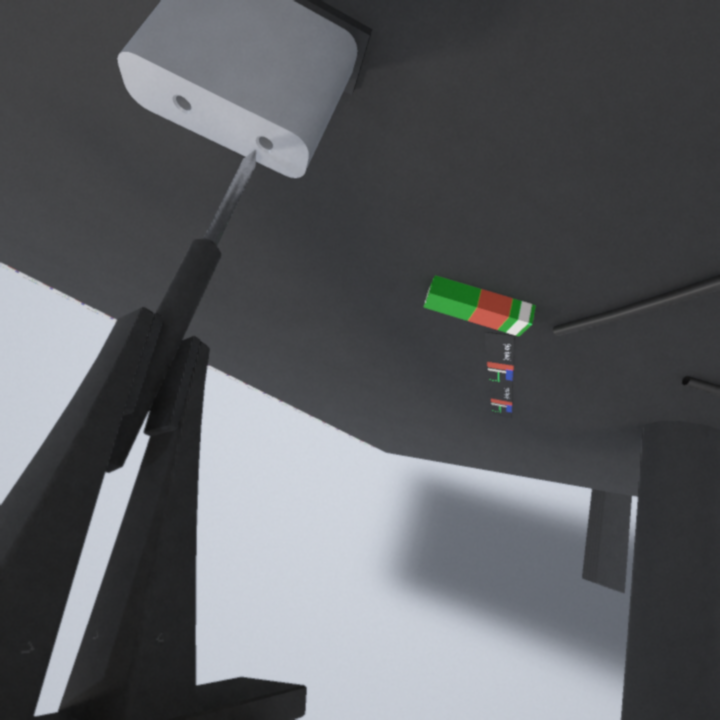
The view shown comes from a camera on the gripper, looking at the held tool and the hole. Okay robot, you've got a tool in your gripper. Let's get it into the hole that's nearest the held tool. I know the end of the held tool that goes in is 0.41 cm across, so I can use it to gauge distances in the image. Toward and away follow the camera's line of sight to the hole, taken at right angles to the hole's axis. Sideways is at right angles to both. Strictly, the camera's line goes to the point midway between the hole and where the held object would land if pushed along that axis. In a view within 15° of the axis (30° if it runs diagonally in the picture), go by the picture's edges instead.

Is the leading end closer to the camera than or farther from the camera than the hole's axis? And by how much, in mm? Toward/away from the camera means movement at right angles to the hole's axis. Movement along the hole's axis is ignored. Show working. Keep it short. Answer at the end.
Leading end at (255, 150), hole at (265, 144)
Gap along the axis ≈ 1.0 mm
Pushed straight in, it lands at (256, 147)
Its miss has a component of 7.4 px farther from the camera
Scale that way ≈ 2.09 px/mm
Offset = 7.4 / 2.09 = 3.5 mm
Final answer: farther, 3.5 mm
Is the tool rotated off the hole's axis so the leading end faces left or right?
left
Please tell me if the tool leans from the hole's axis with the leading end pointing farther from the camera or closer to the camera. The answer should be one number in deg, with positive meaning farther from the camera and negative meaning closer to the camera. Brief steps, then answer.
Leading end at (255, 150)
50 mm back along its center line: (193, 276)
If it were straight, that would be at (185, 279)
The difference has a component of 6.0 px closer to the camera
At about 1.28 px/mm, that's 6.0 / 1.28 = 4.7 mm
Its tail end leans asin(4.7 / 50) = 5° that way, so its leading end points farther from the camera
Final answer: +5
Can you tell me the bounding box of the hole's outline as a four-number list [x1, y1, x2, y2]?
[257, 138, 272, 151]
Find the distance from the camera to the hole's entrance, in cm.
14.6 cm
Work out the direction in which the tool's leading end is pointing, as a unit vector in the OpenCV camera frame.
[0.23, -0.89, 0.40]
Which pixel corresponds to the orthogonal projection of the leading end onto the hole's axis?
(263, 147)
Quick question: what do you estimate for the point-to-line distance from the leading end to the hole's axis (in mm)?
3.9 mm
